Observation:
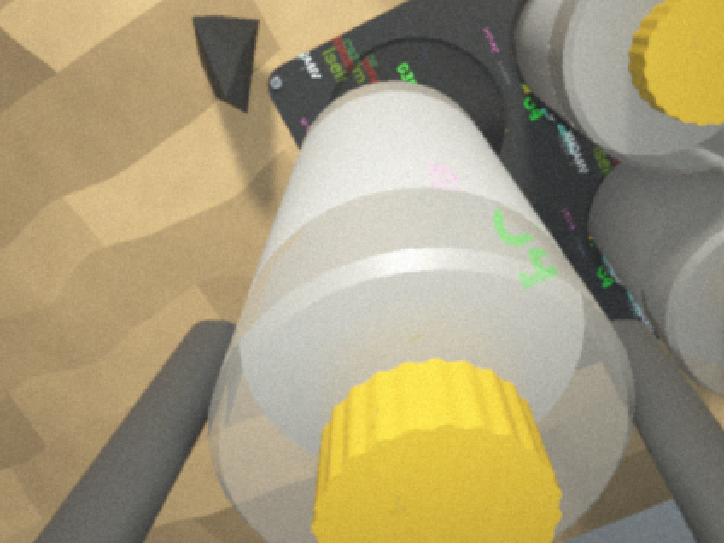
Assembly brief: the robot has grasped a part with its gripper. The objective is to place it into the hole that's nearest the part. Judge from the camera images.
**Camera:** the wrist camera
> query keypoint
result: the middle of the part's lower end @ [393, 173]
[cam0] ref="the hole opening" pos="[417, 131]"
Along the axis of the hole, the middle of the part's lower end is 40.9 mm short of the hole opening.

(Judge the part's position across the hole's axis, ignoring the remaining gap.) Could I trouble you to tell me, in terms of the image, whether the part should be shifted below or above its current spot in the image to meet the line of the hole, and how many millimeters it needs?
Above, 6.7 mm
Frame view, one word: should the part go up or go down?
up
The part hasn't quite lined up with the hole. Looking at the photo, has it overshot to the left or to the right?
It has overshot to the left.
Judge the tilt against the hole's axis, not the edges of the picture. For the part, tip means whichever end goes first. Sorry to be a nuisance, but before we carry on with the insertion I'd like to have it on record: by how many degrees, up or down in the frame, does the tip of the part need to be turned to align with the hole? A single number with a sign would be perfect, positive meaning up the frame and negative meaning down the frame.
-4.9°
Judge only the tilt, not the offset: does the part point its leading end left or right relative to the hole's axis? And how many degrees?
Left, 7.2°
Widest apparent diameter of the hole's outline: 175 px
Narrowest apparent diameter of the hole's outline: 171 px
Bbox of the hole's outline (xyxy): [330, 41, 504, 214]
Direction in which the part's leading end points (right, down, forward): [-0.09, -0.36, 0.93]
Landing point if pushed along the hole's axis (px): [401, 147]
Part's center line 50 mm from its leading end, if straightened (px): [378, 223]
